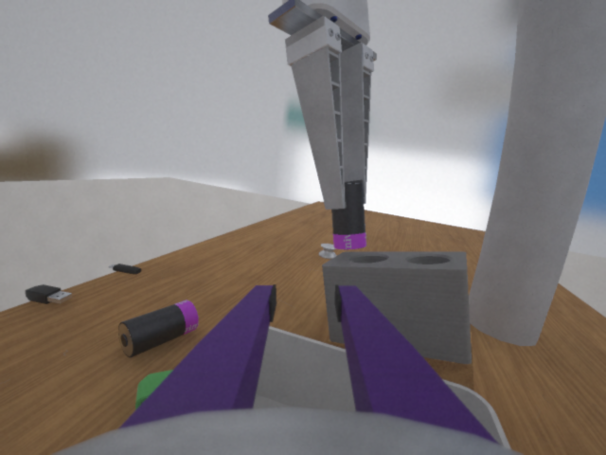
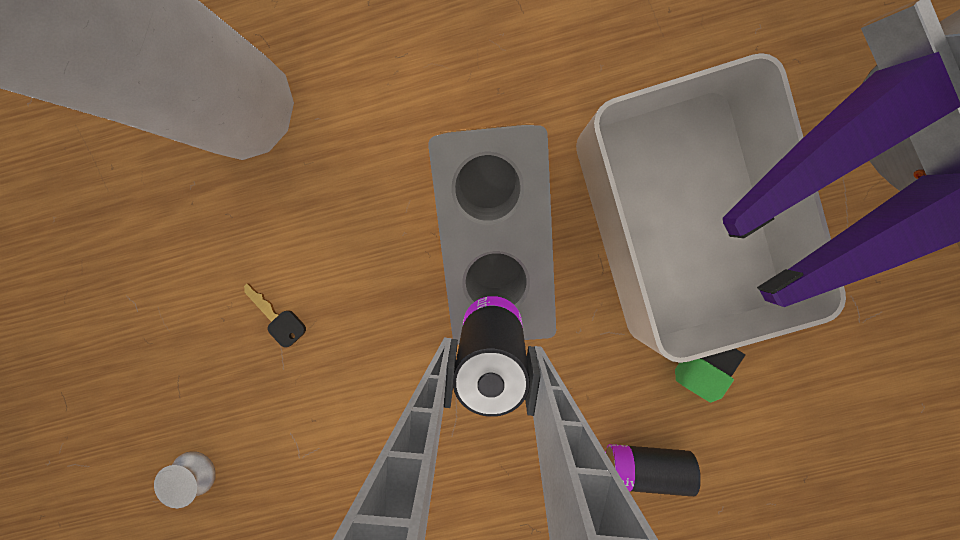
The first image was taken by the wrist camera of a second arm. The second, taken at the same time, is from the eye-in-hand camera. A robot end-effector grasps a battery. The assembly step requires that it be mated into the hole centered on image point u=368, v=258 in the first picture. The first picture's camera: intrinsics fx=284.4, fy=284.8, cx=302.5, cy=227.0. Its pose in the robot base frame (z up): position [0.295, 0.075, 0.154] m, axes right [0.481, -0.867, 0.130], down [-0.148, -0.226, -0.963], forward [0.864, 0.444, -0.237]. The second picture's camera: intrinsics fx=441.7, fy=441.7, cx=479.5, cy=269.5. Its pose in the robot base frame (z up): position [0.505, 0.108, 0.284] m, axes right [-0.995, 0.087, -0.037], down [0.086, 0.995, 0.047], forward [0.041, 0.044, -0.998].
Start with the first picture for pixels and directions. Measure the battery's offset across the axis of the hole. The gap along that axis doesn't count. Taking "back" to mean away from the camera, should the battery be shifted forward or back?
forward
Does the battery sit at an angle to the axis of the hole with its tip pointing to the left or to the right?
Left
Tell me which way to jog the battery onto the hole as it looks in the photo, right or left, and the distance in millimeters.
Right, 14 millimeters
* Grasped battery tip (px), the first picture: (350, 246)
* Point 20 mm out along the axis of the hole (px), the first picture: (366, 232)
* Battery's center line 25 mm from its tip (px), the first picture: (348, 215)
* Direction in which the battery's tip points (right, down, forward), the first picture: [0.07, 0.99, 0.10]
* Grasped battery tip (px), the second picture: (492, 323)
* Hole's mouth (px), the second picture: (496, 283)
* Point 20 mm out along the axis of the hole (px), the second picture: (497, 300)
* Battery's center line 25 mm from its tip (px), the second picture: (491, 349)
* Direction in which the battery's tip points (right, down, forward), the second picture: [0.04, -0.29, 0.96]
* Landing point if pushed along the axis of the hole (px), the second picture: (492, 315)
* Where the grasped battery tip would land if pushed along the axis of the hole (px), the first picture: (350, 257)
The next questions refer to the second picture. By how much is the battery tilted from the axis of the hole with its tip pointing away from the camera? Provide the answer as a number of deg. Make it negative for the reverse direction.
+1
